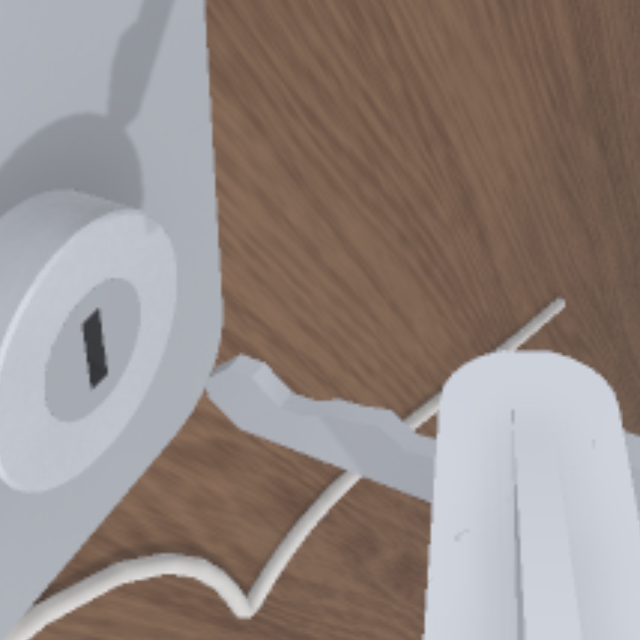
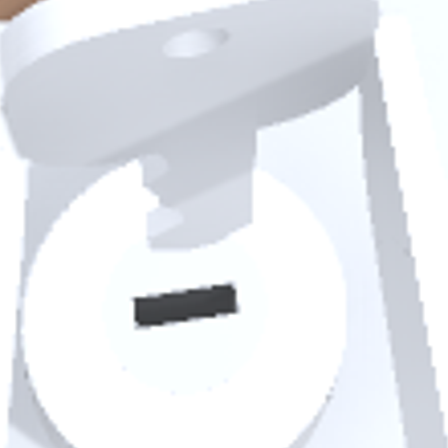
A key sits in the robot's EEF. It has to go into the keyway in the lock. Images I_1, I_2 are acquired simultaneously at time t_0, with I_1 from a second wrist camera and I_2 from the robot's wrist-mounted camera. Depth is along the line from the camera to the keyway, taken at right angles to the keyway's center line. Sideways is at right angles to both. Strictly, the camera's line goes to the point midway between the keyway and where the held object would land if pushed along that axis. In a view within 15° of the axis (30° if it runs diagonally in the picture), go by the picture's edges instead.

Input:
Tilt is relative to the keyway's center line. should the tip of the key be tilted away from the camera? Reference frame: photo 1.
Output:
no

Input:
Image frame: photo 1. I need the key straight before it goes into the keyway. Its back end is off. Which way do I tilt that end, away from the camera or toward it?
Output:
Away from the camera.

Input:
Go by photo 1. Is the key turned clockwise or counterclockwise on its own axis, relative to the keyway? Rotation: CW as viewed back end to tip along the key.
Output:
counterclockwise

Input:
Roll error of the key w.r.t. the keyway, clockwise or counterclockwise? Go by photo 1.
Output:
counterclockwise

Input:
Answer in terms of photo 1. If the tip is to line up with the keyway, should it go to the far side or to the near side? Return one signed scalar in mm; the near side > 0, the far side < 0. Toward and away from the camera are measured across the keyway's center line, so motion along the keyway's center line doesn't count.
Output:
1.7

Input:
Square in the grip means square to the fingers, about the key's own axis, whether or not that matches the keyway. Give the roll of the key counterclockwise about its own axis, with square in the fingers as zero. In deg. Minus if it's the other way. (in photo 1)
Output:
10

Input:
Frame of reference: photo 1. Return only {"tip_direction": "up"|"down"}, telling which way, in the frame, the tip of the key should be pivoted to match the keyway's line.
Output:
{"tip_direction": "down"}

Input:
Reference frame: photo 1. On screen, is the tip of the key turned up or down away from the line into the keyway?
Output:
up
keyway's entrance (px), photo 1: [94, 349]
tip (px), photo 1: [213, 381]
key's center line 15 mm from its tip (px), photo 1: [348, 432]
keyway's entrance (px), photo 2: [185, 305]
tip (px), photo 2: [198, 234]
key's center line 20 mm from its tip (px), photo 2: [195, 156]
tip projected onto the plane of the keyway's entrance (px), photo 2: [194, 286]
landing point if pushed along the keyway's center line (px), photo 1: [105, 347]

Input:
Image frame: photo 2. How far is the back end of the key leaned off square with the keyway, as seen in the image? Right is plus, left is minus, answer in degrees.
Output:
-2°

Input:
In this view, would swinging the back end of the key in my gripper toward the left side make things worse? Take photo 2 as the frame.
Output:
Yes

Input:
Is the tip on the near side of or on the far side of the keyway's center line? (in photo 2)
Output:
far side

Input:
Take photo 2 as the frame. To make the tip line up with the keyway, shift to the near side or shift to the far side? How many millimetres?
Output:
1.6 mm to the near side
